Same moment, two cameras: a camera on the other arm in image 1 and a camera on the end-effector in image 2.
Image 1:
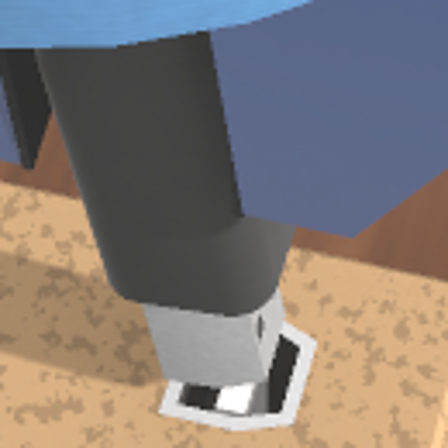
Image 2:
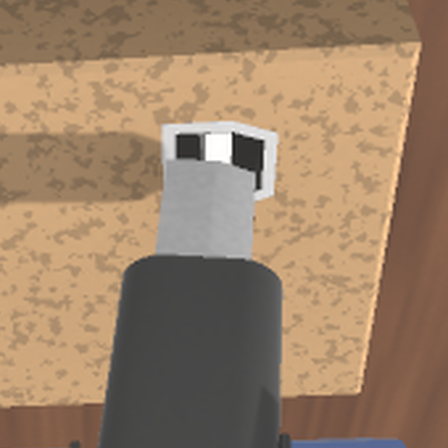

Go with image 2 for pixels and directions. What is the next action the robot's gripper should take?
Tilt the gripped connector's rear end 7.7° to the right, pivoting on its tip. Shift the gripped connector 1 mm to the right. Then guide it straight in.
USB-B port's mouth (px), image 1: (241, 368)
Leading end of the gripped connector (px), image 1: (228, 342)
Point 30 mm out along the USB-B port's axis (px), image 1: (238, 128)
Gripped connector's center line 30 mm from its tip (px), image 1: (160, 84)
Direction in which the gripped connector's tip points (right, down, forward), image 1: [0.12, 0.47, 0.87]
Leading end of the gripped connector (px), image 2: (210, 193)
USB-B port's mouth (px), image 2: (219, 167)
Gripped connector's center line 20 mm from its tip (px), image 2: (194, 383)
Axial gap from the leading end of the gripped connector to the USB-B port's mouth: 3 mm
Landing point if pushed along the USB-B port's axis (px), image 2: (207, 167)
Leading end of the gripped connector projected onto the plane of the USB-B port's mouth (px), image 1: (228, 365)
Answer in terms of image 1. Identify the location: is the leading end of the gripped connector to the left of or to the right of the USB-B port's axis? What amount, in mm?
Left, 1 mm
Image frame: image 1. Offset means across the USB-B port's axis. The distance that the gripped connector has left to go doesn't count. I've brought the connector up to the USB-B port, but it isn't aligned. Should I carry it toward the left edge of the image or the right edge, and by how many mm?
The right edge, 1 mm
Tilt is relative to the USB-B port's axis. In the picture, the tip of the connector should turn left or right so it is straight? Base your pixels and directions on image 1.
left
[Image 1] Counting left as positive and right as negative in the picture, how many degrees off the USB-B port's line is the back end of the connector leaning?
7.5°
